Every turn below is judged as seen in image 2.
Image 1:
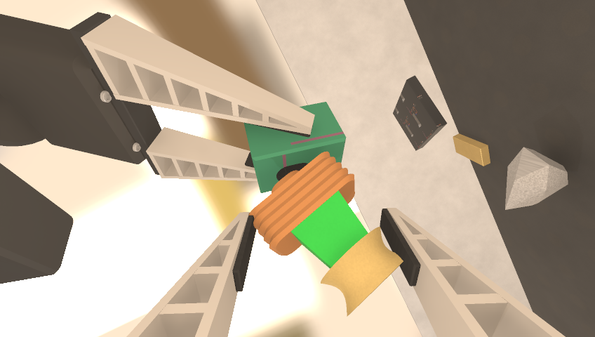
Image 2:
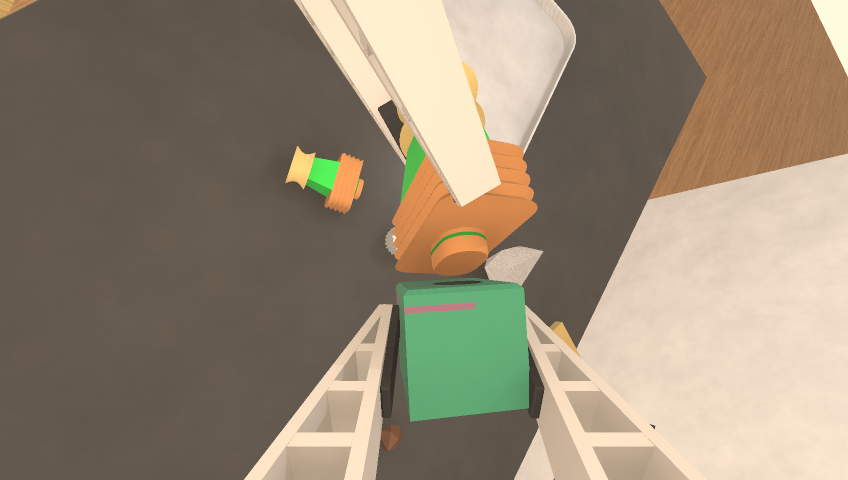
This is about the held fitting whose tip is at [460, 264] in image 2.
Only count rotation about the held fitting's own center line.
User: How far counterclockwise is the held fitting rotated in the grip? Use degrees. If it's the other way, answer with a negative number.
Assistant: -14
